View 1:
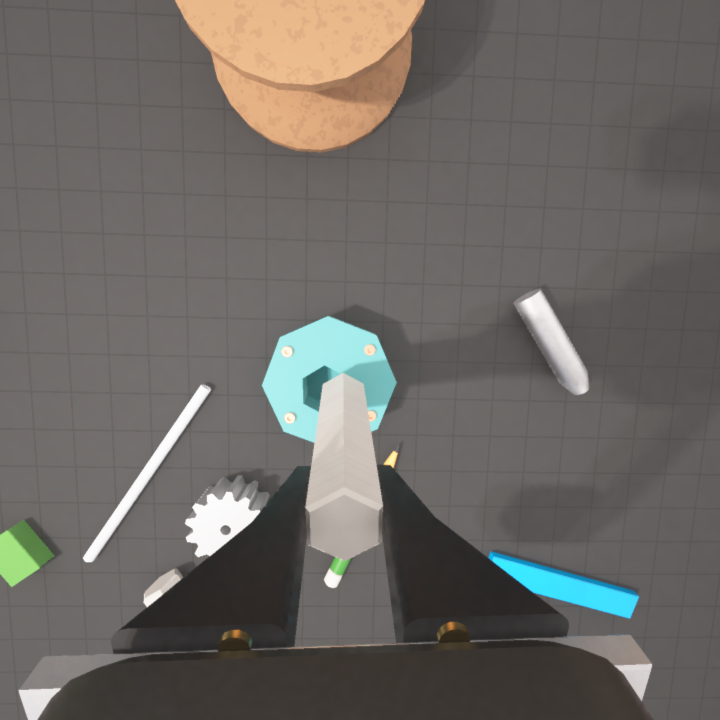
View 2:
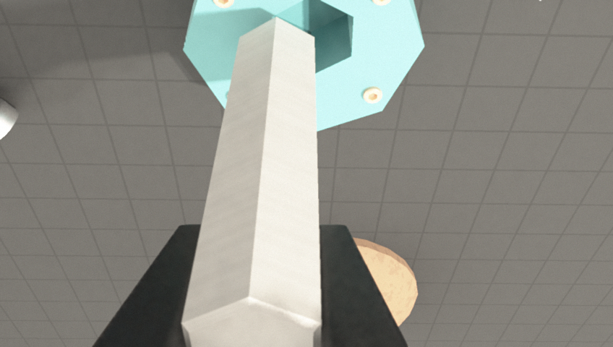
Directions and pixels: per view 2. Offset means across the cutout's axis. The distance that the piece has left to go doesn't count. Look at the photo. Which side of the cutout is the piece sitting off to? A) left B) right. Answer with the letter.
A

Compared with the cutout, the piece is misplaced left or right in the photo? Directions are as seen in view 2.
Left

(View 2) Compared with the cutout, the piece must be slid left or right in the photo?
Right

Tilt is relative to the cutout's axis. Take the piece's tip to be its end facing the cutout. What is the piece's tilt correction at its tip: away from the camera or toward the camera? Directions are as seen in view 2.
The tip needs 10° toward the camera.

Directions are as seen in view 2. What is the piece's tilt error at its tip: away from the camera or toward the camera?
The tip is off by 10° away from the camera.

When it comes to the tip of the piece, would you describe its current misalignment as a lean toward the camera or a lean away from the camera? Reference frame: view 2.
Away
